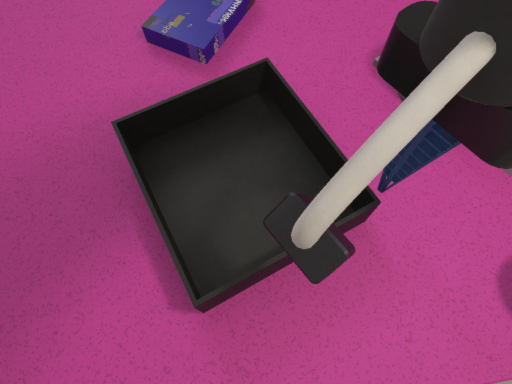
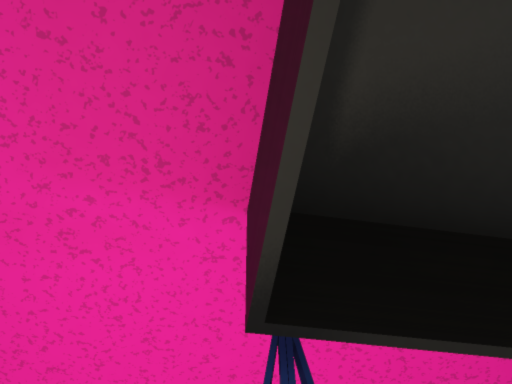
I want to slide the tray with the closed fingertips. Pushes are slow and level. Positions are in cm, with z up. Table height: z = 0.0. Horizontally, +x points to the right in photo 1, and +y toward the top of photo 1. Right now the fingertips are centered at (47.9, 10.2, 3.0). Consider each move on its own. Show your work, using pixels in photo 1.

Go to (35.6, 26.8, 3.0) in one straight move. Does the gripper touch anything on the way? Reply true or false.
Path of the gripper's tip: (381, 189) to (252, 62)
Height above the table: 3.0 cm to 3.0 cm
After 10.9 cm, a finger hits the tray at (303, 102).
Answer: true

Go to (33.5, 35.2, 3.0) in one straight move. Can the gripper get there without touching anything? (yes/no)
Path of the gripper's tip: (381, 189) to (236, 14)
Height above the table: 3.0 cm to 3.0 cm
Nothing is in the way.
Answer: yes

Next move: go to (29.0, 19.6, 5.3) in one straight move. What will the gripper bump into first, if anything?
Path of the gripper's tip: (381, 189) to (187, 97)
Height above the table: 3.0 cm to 5.3 cm
After 2.7 cm, a finger hits the tray at (353, 166).
Answer: The tray

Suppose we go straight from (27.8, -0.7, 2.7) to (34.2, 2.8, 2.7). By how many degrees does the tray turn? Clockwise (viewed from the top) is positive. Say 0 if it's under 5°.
Center of mass: (239, 176)
Path: (156, 311) to (235, 268)
Looking along the push, its line passes 8.4 cm right of the center of mass.
Pushing on the right turns it counterclockwise.
Answer: -14

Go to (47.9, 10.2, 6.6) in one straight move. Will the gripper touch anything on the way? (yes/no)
Path of the gripper's tip: (381, 189) to (395, 171)
Height above the table: 3.0 cm to 6.6 cm
Nothing is in the way.
Answer: no
